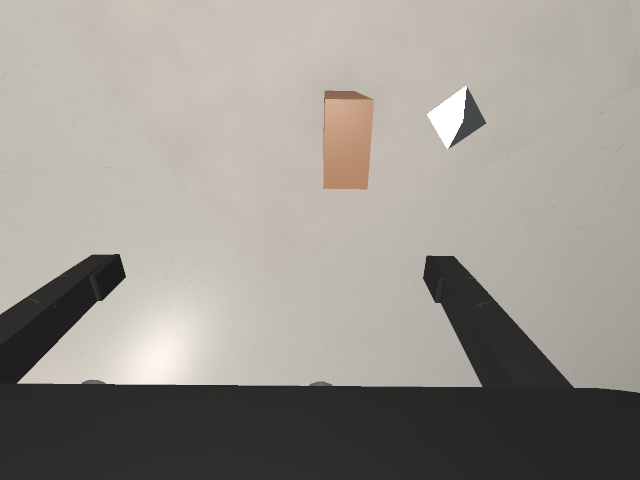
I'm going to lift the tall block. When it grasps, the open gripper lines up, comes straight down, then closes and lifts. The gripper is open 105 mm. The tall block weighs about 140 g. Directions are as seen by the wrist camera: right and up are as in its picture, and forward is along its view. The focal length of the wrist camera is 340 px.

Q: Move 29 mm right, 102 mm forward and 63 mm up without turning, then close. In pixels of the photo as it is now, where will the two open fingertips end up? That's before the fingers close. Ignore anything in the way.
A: (259, 156) and (421, 156)

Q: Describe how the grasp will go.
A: It's held firmly, and lifts cleanly.

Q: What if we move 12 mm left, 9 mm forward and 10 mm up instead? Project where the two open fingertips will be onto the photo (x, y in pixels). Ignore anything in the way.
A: (105, 237) and (384, 238)

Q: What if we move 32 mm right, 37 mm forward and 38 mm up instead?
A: (240, 176) and (470, 176)

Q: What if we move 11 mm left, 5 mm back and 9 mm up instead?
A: (81, 238) and (394, 239)

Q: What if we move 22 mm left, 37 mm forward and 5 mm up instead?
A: (121, 247) and (350, 248)

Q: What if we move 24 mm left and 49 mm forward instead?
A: (130, 257) and (344, 258)

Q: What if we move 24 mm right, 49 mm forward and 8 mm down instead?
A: (229, 273) and (441, 274)

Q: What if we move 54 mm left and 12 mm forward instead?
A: (2, 262) and (274, 264)

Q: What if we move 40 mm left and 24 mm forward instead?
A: (61, 260) and (310, 262)
